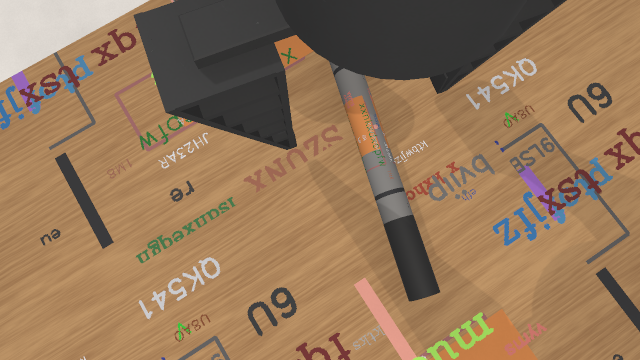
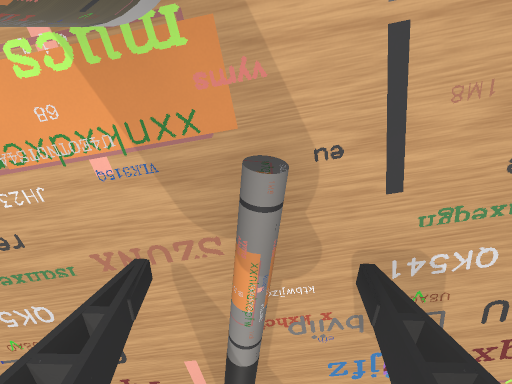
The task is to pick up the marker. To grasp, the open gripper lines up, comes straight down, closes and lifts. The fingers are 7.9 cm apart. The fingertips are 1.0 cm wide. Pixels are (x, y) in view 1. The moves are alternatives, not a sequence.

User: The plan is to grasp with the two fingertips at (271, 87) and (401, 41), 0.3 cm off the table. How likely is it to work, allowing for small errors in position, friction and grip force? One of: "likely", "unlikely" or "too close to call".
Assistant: likely

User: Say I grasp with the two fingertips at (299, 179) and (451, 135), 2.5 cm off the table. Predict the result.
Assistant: The fingers miss it, and close on air.

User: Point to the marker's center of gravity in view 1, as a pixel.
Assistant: (380, 166)
